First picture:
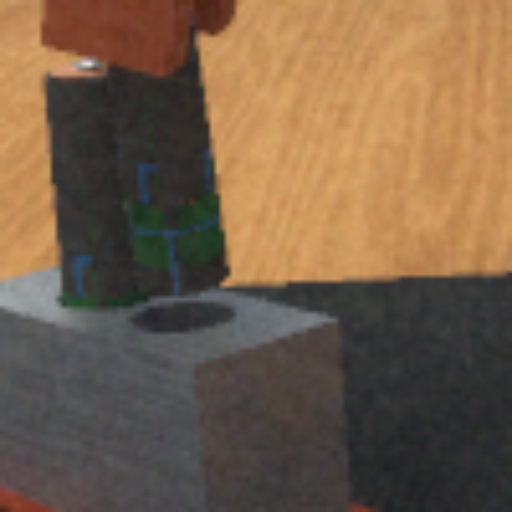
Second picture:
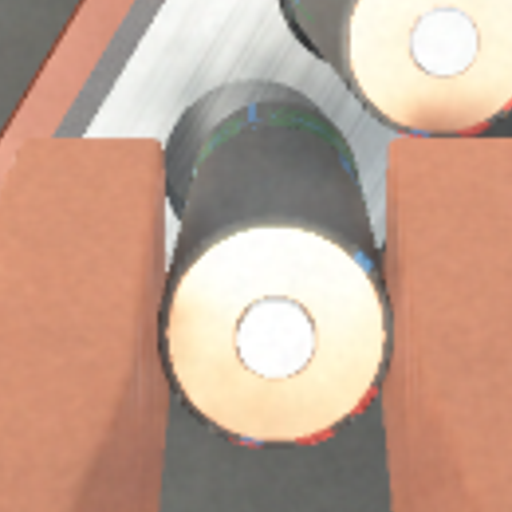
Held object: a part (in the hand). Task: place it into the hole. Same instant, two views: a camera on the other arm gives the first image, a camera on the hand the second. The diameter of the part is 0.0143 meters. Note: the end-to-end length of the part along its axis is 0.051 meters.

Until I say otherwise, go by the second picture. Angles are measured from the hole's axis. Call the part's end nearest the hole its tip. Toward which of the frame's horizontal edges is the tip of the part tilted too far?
Toward the bottom edge
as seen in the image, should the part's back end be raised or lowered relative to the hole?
it should be lowered.
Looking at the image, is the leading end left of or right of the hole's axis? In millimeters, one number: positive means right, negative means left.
1.6
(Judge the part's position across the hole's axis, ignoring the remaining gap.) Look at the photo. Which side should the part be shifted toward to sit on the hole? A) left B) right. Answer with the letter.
A
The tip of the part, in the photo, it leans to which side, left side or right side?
right
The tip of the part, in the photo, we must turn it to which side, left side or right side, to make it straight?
left
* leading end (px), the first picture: [184, 281]
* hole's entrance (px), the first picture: [183, 316]
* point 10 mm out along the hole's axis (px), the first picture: [178, 253]
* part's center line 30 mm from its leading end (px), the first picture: [157, 95]
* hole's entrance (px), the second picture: [252, 168]
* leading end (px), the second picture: [275, 181]
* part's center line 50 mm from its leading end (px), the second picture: [275, 334]
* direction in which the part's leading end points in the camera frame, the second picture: [0.00, -0.06, 1.00]
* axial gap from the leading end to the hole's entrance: 5.1 mm
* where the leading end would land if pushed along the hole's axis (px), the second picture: [270, 169]
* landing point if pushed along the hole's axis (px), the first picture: [186, 313]
